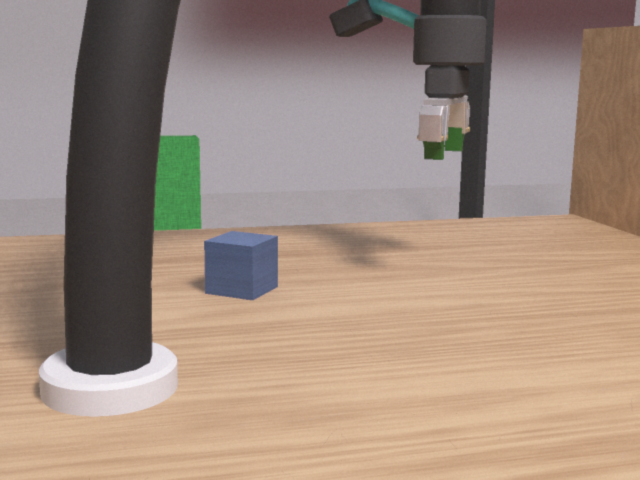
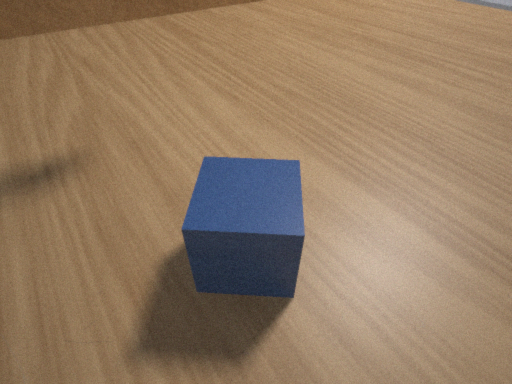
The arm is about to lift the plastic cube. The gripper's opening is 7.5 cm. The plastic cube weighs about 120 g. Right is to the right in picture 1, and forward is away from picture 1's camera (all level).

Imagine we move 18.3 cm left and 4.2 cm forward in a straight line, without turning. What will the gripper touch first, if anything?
Nothing
